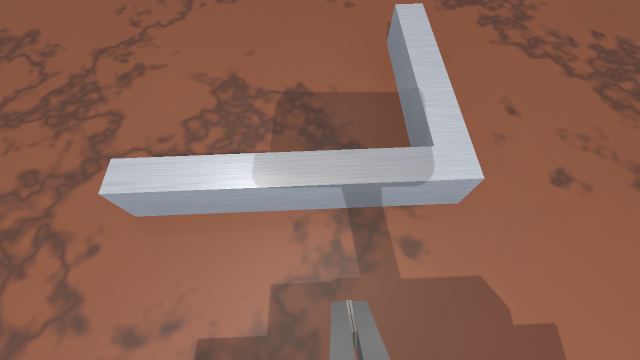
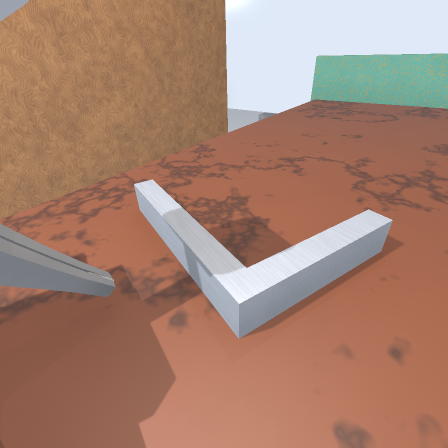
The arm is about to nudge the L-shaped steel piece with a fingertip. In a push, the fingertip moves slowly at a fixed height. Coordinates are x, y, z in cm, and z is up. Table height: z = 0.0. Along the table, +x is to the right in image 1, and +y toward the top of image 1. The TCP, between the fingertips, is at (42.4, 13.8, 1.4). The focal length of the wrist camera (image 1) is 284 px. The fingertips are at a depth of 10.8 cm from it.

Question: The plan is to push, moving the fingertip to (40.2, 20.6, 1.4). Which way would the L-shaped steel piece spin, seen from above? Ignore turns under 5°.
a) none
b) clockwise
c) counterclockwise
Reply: b

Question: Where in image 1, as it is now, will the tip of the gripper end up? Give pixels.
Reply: (296, 157)

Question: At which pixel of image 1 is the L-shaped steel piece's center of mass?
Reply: (351, 137)
